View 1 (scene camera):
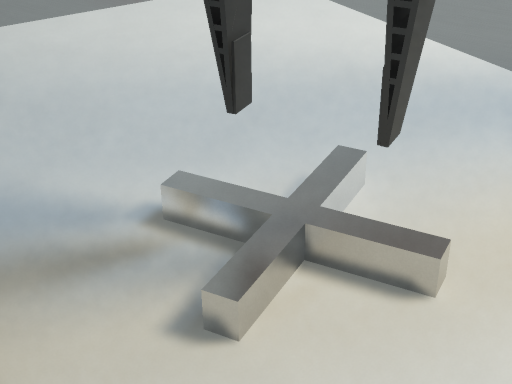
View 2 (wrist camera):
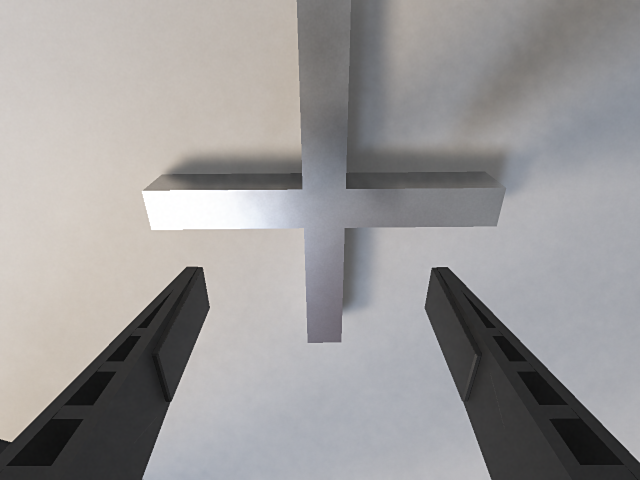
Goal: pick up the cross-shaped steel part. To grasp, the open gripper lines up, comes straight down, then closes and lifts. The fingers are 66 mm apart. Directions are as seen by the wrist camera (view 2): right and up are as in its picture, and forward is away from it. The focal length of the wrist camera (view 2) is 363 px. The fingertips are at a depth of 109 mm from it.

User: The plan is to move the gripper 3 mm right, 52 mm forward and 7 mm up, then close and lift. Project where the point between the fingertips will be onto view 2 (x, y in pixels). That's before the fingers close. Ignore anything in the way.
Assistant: (325, 255)

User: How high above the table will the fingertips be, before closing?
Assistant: 12 mm

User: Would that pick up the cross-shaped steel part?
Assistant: Yes.
